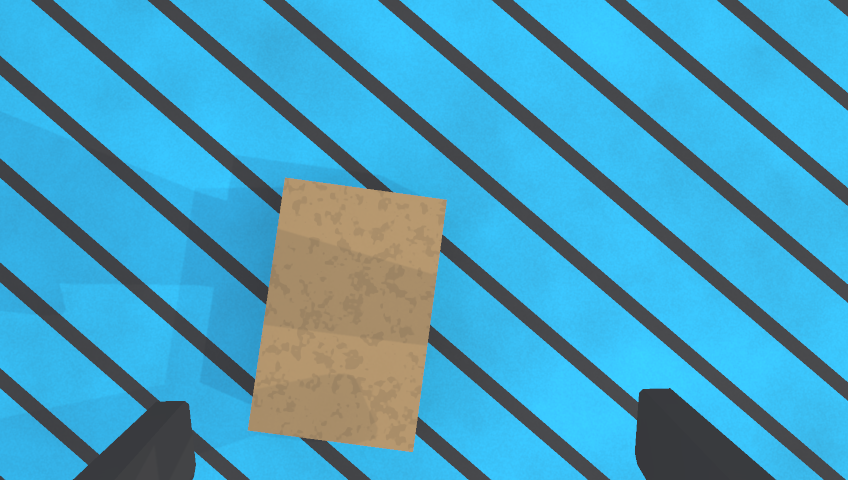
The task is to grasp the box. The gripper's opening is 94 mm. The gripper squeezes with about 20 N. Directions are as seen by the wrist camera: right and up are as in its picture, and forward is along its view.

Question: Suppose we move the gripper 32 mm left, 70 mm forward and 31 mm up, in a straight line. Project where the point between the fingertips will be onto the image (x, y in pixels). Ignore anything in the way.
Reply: (323, 266)

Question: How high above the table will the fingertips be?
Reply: -6 mm

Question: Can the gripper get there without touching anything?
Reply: No.

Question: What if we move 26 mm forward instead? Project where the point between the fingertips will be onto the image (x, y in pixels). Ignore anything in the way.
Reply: (417, 395)

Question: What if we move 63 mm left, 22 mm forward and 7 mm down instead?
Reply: (166, 427)

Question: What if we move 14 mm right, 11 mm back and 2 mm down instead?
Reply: (486, 461)

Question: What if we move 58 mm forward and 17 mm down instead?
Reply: (418, 423)
